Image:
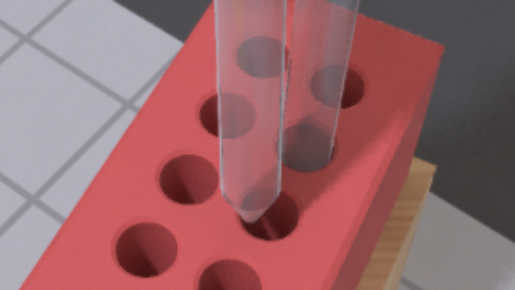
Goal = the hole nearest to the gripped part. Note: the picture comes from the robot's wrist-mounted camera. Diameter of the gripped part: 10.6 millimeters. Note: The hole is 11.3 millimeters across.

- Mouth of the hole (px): [269, 211]
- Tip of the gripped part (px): [250, 216]
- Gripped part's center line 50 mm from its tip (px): [250, 27]
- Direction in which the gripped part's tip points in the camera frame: [0.00, 0.69, 0.73]
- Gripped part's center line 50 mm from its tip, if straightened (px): [267, 42]
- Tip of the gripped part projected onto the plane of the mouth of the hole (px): [249, 223]

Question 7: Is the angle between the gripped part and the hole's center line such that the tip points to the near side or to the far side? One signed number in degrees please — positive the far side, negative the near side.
-3

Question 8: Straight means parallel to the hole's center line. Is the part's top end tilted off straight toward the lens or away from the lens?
Away from the lens, 3 degrees.

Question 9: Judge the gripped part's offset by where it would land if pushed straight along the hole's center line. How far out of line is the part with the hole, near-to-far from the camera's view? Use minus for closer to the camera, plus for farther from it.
-3 mm

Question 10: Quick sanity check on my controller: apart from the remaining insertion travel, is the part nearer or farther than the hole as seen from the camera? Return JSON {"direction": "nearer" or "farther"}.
{"direction": "nearer"}

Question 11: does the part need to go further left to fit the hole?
no

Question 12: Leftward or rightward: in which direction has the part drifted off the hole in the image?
Leftward

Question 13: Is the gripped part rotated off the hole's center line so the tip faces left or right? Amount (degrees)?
Right, 3 degrees

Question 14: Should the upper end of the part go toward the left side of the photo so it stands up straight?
No
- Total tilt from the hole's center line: 4 degrees
